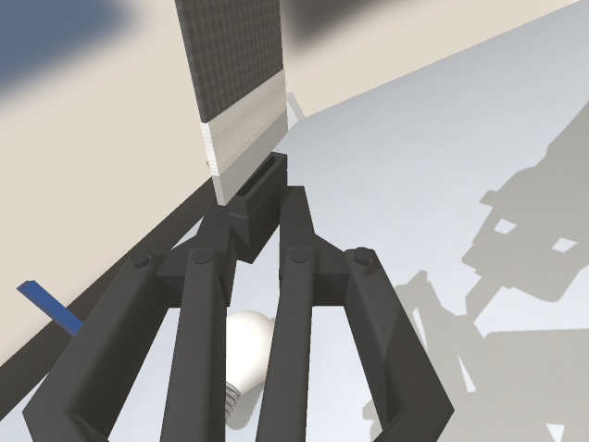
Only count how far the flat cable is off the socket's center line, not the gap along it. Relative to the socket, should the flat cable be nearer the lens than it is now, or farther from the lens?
Farther
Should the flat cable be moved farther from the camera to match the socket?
Yes
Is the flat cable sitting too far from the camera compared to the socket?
No
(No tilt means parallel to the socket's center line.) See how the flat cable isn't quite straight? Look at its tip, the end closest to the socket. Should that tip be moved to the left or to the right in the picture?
Left
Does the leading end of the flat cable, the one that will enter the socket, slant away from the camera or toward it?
toward
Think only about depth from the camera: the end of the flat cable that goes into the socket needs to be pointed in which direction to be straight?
Away from the camera
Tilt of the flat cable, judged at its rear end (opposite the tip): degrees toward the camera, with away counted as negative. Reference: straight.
-2°
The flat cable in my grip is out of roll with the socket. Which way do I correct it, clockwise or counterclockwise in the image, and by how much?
Clockwise, by 3°.
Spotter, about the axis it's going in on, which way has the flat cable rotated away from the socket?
Counterclockwise
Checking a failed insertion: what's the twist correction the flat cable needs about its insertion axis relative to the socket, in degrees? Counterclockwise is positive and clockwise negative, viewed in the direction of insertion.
-3°
